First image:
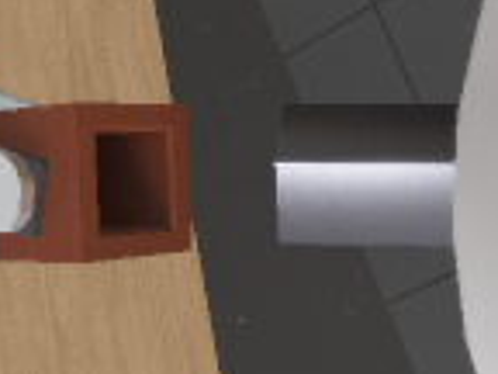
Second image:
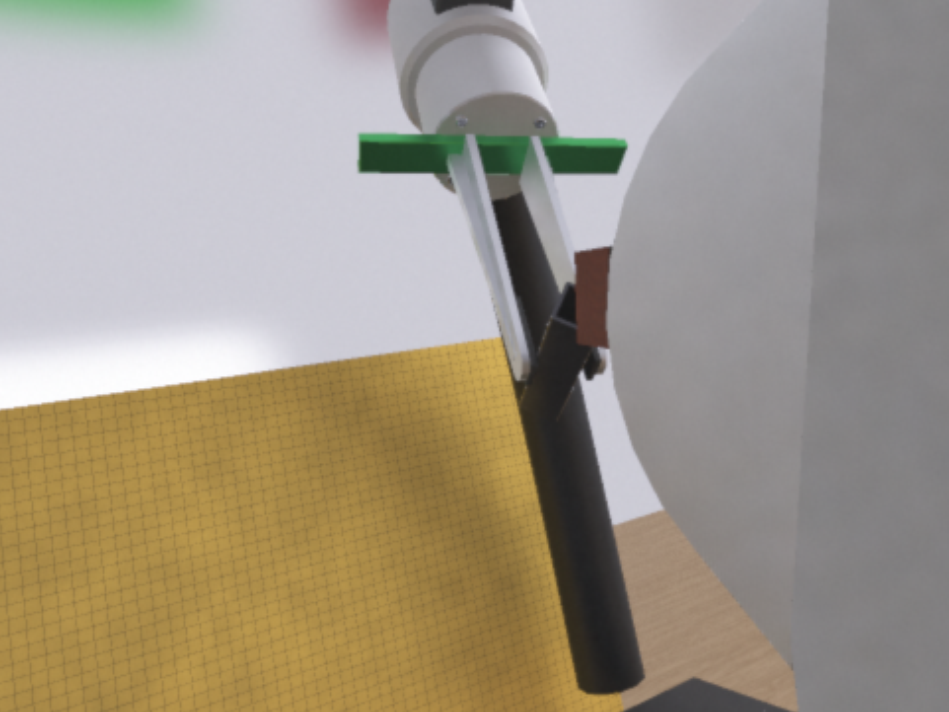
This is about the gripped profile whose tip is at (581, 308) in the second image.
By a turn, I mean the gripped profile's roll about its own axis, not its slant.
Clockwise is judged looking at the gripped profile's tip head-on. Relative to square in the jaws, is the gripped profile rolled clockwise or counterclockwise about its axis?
Clockwise
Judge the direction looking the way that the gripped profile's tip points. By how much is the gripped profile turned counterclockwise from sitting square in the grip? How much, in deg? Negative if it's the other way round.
33
